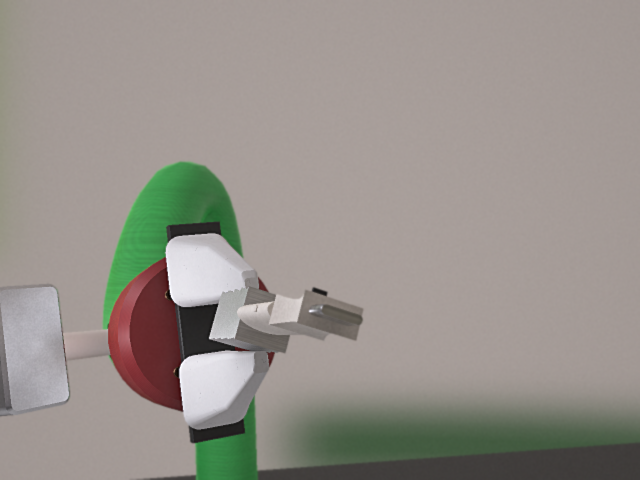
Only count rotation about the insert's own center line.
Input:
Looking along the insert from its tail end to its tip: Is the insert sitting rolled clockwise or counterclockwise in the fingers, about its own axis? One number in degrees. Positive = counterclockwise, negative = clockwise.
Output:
23

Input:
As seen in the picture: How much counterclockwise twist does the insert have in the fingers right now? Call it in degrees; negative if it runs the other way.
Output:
-23

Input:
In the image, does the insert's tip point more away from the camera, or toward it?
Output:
toward

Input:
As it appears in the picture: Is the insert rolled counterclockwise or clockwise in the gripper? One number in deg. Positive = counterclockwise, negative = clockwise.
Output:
-23
